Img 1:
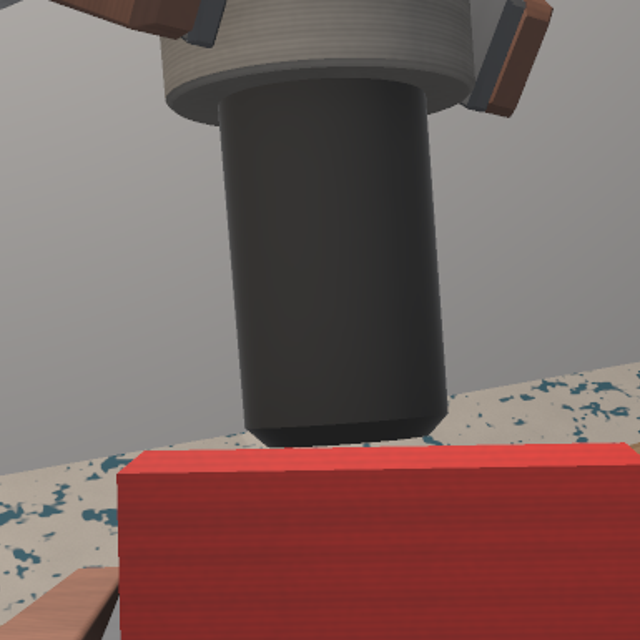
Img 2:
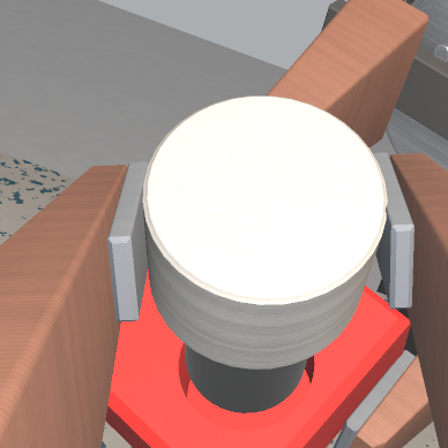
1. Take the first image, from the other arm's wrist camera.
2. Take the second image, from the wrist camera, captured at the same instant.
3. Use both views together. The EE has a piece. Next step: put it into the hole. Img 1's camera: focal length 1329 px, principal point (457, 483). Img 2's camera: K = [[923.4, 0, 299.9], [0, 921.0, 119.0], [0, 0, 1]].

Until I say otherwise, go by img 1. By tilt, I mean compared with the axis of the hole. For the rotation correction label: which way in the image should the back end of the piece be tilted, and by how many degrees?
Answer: Right, 3°

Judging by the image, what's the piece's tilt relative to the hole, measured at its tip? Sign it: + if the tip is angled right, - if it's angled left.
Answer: 3°

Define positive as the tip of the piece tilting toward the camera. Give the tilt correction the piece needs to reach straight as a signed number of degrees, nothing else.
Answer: 3

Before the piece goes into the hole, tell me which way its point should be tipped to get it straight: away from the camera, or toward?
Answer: Toward

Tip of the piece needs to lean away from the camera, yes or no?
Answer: No
